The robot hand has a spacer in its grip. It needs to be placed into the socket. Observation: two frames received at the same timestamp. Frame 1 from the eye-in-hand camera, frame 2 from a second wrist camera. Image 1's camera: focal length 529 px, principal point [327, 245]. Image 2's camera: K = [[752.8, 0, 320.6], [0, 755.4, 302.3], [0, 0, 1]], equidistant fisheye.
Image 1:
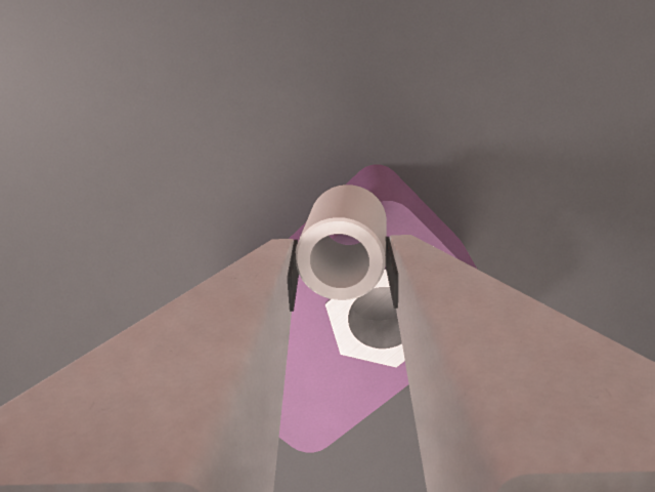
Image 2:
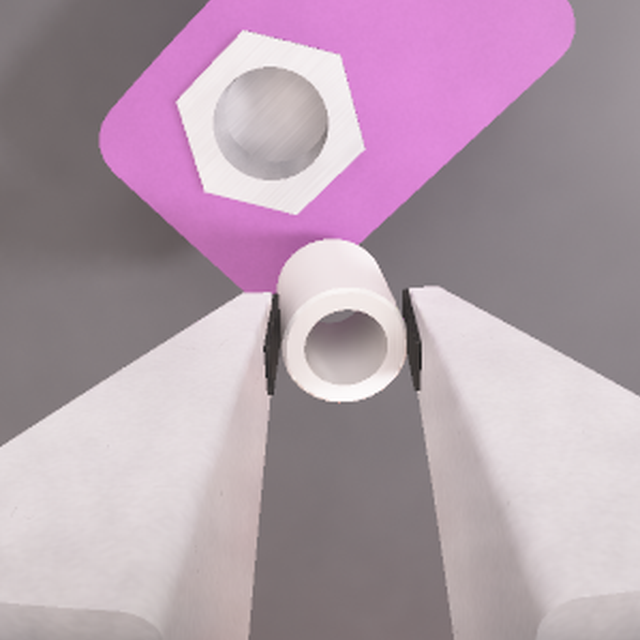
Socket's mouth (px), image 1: [383, 318]
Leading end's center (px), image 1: [348, 221]
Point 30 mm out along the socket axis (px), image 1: [393, 380]
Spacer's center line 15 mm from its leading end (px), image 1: [343, 242]
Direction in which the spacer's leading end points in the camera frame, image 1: [0.11, -0.39, 0.91]
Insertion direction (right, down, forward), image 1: [0.01, -0.39, 0.92]
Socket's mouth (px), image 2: [270, 124]
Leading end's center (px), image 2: [330, 290]
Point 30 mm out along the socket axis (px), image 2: [255, 157]
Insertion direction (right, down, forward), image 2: [0.01, -0.39, 0.92]
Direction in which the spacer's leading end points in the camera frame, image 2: [-0.09, -0.38, 0.92]
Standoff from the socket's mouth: 3 mm
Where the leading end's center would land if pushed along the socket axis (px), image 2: [330, 285]
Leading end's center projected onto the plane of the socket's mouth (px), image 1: [347, 218]
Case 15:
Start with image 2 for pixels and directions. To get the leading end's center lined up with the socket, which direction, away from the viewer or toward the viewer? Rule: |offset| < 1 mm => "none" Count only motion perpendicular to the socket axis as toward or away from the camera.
Toward
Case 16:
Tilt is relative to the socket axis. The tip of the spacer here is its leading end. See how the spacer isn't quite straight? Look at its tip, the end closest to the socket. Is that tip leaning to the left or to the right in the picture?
Left
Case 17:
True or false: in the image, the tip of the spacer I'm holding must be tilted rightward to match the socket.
True
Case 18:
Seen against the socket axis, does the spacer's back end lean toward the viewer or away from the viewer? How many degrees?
1.2 deg toward
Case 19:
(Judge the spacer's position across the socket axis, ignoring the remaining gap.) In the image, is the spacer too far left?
No
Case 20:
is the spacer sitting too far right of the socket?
yes
